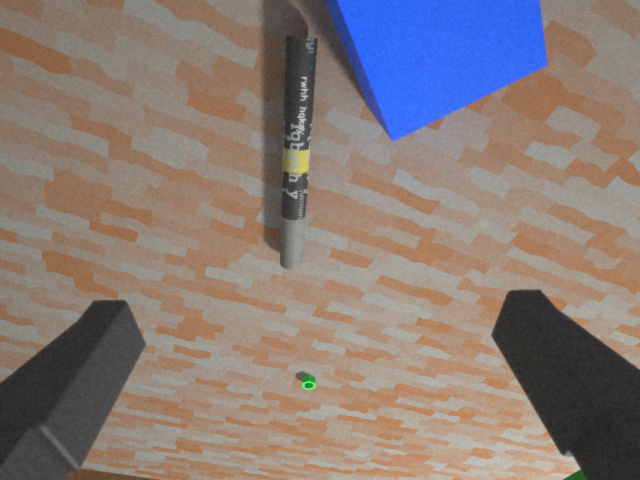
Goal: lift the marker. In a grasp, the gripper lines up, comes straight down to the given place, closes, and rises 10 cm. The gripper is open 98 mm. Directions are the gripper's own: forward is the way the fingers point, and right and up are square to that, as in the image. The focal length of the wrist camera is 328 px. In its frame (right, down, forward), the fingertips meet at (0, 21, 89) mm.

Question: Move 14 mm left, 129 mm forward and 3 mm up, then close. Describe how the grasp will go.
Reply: It's held firmly, and lifts cleanly.
